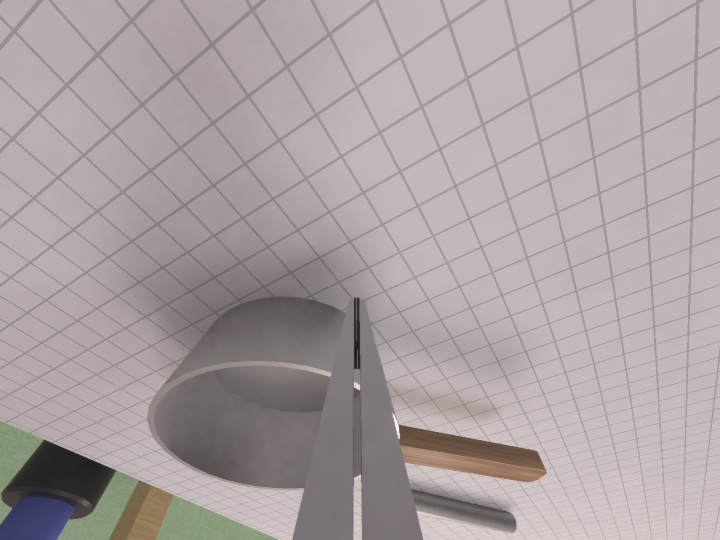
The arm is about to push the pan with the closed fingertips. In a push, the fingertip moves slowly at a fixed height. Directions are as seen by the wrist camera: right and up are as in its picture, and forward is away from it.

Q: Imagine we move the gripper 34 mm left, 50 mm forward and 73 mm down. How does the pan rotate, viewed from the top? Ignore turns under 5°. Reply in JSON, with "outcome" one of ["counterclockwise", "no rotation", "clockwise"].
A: {"outcome": "no rotation"}
